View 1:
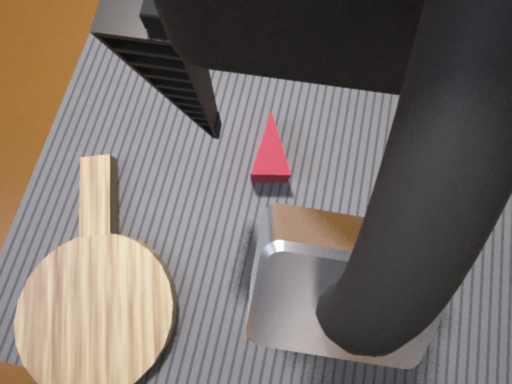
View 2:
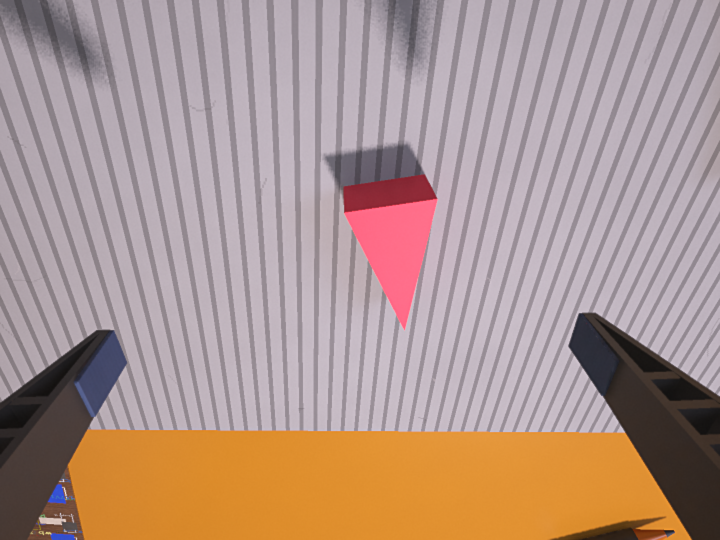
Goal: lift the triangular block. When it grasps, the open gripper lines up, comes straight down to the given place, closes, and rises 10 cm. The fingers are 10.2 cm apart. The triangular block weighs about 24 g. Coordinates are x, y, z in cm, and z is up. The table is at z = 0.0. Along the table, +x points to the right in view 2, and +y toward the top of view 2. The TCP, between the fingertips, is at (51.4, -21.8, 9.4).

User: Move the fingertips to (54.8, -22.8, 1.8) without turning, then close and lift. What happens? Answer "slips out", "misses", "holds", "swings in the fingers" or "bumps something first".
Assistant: holds
